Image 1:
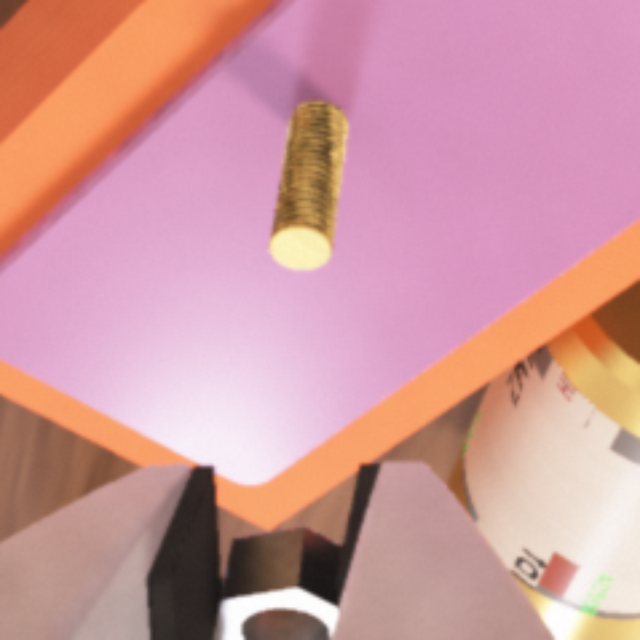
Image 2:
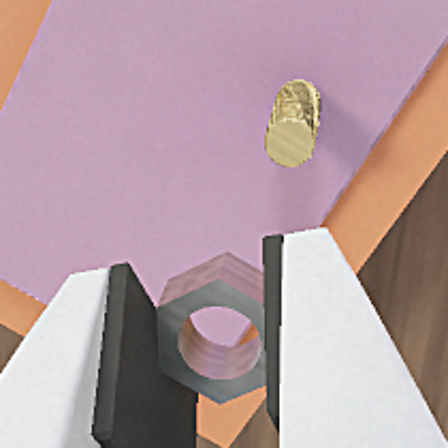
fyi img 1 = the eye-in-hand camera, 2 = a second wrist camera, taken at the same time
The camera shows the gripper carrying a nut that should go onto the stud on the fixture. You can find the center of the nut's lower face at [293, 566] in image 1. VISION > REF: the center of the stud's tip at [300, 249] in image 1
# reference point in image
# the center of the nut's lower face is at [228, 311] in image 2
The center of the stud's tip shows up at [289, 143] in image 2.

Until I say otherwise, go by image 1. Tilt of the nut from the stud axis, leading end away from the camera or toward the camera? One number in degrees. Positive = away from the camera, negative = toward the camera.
0
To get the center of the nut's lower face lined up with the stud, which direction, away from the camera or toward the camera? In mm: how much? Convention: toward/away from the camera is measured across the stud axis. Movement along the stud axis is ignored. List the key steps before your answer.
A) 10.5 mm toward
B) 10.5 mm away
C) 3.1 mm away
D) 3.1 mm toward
Image 1: leading end at [293, 566], stud at [300, 249]
Image 2: leading end at [228, 311], stud at [289, 143]
Let g be the gap along the axis, d the offset away from image 1's camera, and s the offset to the right in image 1
s ≈ 2.8 mm
In image 1 it looks 22.6 mm out along the axis: 0.73 g + 0.68 d - 0.01 s = 22.6
In image 2 it looks 14.3 mm out along the axis: 0.32 g - 0.92 d + 0.23 s = 14.3
Solving: g = 33.9 mm, d = -3.1 mm
=> C
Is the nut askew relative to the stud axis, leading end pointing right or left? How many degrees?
0°
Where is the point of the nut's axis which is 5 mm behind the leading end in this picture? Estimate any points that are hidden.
[285, 630]
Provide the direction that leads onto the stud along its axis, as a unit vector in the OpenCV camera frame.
[0.01, -0.60, 0.80]
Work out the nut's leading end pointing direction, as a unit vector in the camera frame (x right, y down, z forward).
[0.01, -0.60, 0.80]
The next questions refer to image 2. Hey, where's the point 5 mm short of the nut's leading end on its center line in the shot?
[219, 343]
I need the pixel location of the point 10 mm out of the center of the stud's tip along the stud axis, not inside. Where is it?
[282, 173]
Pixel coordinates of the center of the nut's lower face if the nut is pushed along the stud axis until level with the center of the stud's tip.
[266, 170]
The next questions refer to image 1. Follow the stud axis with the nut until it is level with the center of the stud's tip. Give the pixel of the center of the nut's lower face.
[334, 229]
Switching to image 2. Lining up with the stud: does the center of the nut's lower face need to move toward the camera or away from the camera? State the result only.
Toward
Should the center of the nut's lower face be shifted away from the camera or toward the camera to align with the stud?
Toward
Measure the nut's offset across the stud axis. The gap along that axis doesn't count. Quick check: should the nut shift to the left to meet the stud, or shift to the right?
It should shift to the right.
